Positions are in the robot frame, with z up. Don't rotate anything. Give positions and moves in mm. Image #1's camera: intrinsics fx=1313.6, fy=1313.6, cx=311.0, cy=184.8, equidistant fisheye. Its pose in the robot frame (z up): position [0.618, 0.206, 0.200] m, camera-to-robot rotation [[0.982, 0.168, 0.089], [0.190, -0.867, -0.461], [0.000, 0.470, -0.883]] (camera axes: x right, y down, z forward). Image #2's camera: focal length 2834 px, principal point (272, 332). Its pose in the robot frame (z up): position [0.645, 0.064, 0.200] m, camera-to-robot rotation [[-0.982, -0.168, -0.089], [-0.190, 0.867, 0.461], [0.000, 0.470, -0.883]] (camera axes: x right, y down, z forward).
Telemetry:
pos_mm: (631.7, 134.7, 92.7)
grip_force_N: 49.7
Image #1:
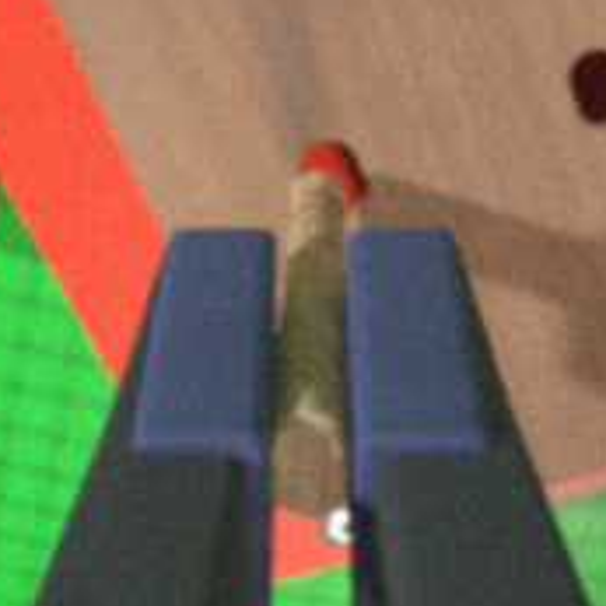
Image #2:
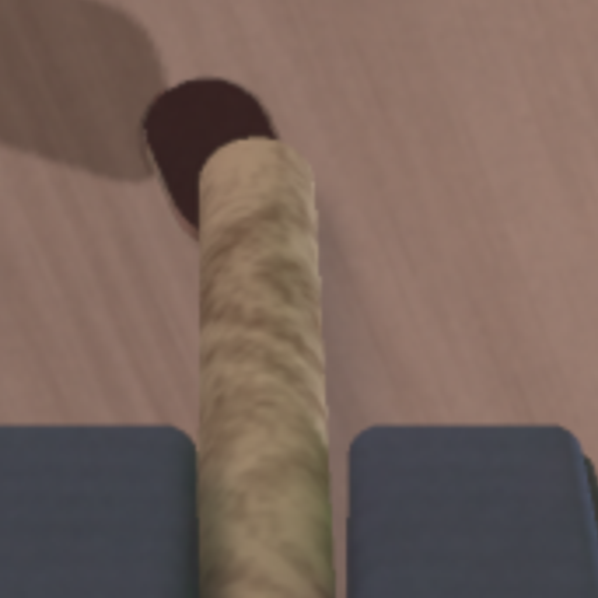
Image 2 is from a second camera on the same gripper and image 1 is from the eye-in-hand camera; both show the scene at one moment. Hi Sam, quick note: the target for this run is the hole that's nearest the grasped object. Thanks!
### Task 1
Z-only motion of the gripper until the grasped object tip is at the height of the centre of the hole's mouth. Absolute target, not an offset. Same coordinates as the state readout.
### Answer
(631.7, 134.7, 86.3)
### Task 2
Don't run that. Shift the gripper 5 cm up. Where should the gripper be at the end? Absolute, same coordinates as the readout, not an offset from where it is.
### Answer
(631.7, 134.7, 142.7)
